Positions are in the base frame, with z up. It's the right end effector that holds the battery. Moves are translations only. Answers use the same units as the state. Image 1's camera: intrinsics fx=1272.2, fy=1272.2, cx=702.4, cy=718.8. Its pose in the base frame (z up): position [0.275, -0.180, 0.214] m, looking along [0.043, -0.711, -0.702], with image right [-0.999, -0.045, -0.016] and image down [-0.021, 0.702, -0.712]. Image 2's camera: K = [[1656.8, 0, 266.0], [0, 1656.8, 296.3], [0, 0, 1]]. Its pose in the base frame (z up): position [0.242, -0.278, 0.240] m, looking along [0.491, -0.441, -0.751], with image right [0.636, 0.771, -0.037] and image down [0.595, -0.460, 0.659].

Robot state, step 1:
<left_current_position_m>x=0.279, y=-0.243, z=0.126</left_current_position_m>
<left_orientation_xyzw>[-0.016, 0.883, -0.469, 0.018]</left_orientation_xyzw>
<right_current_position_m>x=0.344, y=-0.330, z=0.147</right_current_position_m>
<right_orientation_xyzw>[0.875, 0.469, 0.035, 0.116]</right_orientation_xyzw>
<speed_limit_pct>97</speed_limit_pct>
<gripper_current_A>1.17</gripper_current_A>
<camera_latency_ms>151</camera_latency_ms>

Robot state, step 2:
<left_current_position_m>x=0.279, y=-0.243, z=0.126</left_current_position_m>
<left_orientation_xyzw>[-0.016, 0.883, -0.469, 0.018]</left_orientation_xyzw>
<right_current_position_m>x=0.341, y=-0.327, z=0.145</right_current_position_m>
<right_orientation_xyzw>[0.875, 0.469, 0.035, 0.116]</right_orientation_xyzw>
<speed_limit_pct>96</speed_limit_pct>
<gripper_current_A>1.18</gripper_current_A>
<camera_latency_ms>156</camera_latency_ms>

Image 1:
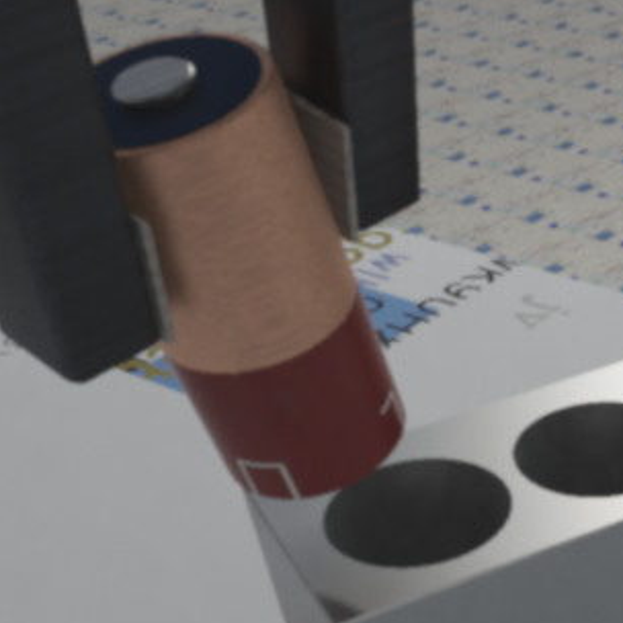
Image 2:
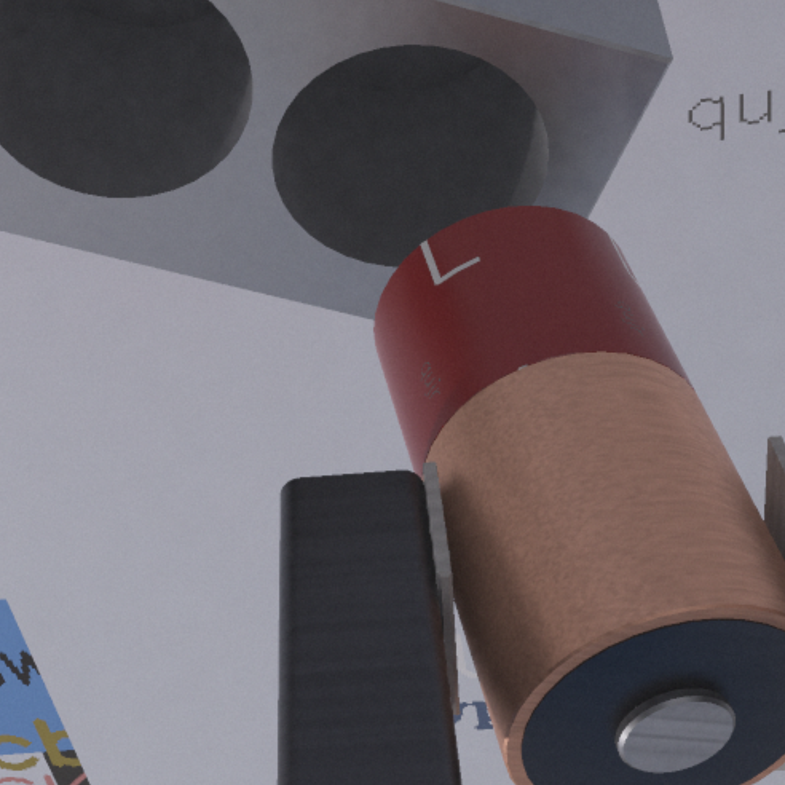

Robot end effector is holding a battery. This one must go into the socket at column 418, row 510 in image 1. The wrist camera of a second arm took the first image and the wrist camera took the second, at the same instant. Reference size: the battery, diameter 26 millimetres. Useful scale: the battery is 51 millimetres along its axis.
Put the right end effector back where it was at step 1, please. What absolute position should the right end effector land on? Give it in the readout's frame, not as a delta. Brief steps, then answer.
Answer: Now at x=0.341, y=-0.327, z=0.145
Move by x=0.003, y=-0.003, z=0.002
x: 0.341 + 0.003 = 0.344
y: -0.327 - 0.003 = -0.330
z: 0.145 + 0.002 = 0.147
So: x=0.344, y=-0.330, z=0.147
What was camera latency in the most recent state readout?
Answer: 156 ms
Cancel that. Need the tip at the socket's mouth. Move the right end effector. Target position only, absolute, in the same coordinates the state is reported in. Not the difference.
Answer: x=0.329, y=-0.329, z=0.131
